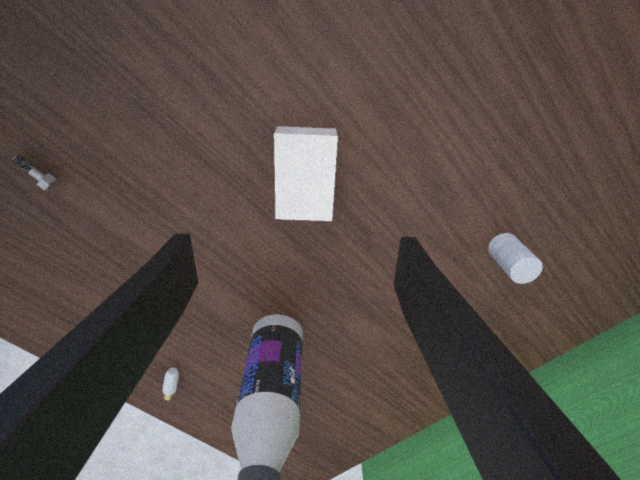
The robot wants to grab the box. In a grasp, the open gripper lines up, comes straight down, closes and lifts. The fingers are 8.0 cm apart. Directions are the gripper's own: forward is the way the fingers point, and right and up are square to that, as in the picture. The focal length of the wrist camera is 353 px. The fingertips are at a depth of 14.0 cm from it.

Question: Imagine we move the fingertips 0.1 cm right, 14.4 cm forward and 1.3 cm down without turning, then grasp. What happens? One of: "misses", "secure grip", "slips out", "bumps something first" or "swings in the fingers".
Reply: secure grip

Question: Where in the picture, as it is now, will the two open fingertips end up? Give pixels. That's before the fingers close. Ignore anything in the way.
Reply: (254, 173) and (358, 175)
